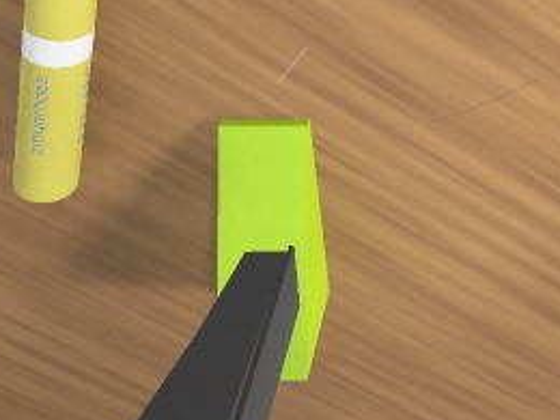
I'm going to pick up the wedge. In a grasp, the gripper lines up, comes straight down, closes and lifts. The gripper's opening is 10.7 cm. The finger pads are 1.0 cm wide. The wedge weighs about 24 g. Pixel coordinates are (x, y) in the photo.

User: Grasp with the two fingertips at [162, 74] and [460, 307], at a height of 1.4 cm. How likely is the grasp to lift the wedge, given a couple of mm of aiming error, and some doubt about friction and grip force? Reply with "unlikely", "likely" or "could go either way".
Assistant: unlikely
